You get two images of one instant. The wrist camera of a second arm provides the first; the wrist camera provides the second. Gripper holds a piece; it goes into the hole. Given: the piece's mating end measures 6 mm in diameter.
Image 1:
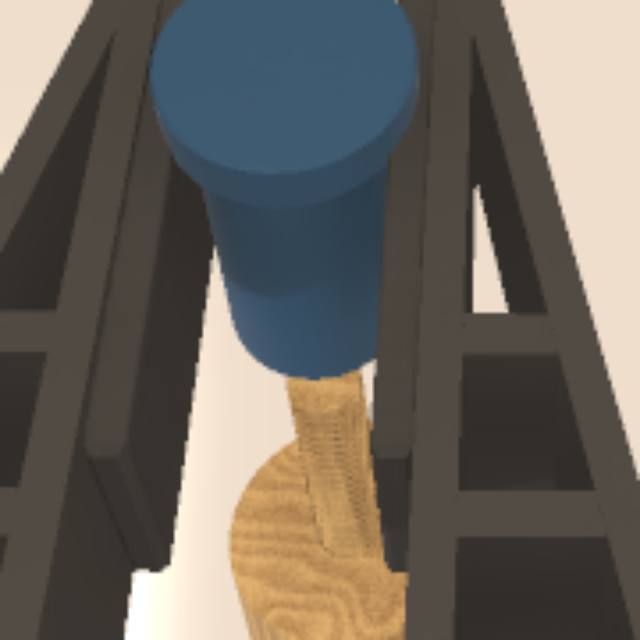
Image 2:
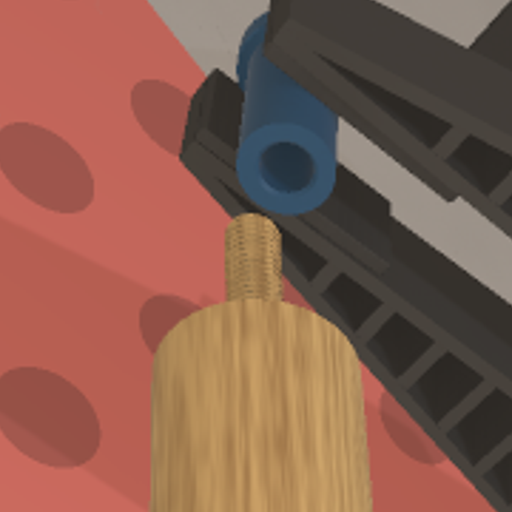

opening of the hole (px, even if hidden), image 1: (320, 296)
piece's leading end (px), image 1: (323, 377)
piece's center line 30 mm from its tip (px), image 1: (360, 579)
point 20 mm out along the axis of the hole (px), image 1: (340, 431)
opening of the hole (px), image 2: (286, 170)
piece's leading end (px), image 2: (252, 235)
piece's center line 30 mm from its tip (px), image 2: (260, 441)
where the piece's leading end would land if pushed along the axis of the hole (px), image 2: (262, 136)
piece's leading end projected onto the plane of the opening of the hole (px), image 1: (301, 235)

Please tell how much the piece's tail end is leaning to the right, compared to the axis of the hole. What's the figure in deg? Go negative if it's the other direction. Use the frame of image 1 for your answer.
1

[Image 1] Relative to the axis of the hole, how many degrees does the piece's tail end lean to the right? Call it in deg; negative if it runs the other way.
1

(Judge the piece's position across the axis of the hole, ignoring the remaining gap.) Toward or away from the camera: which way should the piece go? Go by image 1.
Toward the camera

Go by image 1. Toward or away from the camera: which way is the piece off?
Away from the camera

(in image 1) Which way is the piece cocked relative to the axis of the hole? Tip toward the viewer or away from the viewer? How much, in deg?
away, 8°

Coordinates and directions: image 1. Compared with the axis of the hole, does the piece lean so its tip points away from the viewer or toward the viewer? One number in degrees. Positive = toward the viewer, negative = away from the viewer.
-8
